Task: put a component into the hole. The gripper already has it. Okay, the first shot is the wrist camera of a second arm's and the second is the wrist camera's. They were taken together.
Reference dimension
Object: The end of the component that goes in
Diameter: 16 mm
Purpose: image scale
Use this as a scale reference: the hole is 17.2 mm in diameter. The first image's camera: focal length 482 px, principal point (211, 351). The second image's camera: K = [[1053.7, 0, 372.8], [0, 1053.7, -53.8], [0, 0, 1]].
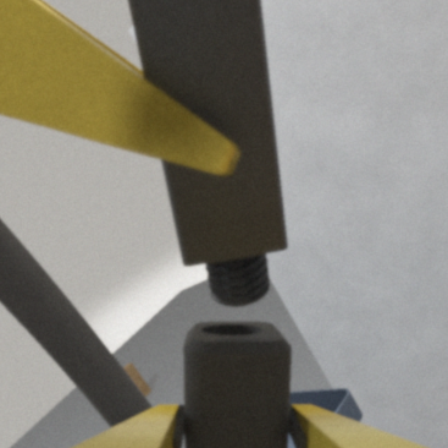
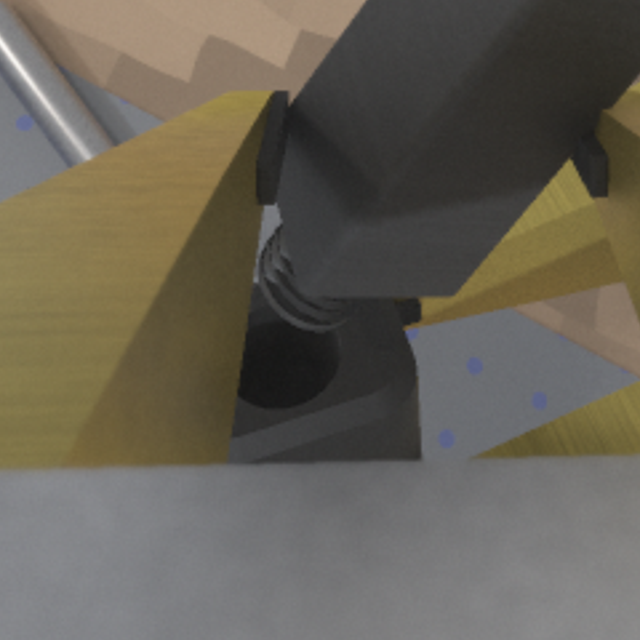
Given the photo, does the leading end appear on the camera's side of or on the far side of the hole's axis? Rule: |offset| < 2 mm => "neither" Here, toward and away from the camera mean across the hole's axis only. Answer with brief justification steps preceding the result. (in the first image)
The first image: leading end at (240, 289), hole at (231, 329)
The second image: leading end at (306, 282), hole at (281, 353)
Let g be the gap along the axis, d the offset away from the first image's camera, and s the offset to the right in the first image
s ≈ 2.2 mm
In the first image it looks 10.3 mm out along the axis: 0.98 g + 0.18 d = 10.3
In the second image it looks 5.1 mm across the axis (right is positive): -1.0 d - 0.03 s = 5.1
Solving: g = 11.5 mm, d = -5.2 mm
Final answer: Camera's side
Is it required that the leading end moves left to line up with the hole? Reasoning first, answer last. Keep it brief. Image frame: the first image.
Leading end at (240, 289), hole at (231, 329)
Gap along the axis ≈ 11.4 mm
Pushed straight in, it lands at (239, 333)
Its miss has a component of 8.2 px right
Scale that way ≈ 3.71 px/mm
Offset = 8.2 / 3.71 = 2.2 mm
Final answer: Yes
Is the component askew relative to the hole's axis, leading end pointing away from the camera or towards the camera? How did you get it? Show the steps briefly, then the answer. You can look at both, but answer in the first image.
If it were straight, the component would be seen about 84° from end-on
It's seen about 55° from end-on
Its tail end leans 84 - 55 = 29° towards the camera, so its leading end points away from the camera
Final answer: Away
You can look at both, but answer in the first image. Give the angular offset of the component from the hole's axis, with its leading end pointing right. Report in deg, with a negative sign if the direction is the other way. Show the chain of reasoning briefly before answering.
Leading end at (240, 289)
50 mm back along its center line: (206, 75)
If it were straight, that would be at (243, 76)
The difference has a component of 34.0 px left
At about 4.68 px/mm, that's 34.0 / 4.68 = 7.3 mm
Its tail end leans asin(7.3 / 50) = 8° that way, so its leading end points right
Final answer: 8
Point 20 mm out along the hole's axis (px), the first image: (232, 255)
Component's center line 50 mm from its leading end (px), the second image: (491, 46)
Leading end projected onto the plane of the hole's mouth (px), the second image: (314, 330)
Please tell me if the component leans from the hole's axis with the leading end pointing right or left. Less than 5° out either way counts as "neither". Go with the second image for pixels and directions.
Left
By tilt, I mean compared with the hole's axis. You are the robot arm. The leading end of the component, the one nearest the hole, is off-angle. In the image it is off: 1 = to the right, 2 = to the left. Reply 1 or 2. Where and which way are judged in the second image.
2
